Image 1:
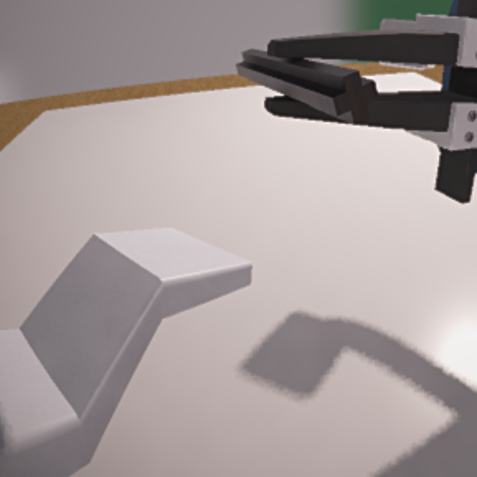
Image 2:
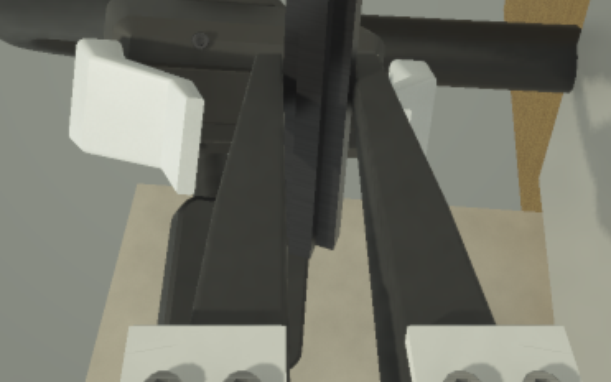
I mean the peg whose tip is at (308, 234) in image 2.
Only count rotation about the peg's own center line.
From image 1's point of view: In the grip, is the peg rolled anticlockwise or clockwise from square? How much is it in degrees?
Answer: anticlockwise, 20 degrees
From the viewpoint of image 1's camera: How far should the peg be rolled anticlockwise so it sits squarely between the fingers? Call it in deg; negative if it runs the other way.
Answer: -20
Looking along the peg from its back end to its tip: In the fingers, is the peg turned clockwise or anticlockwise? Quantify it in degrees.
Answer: clockwise, 20 degrees
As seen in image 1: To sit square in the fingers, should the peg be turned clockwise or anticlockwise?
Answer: clockwise
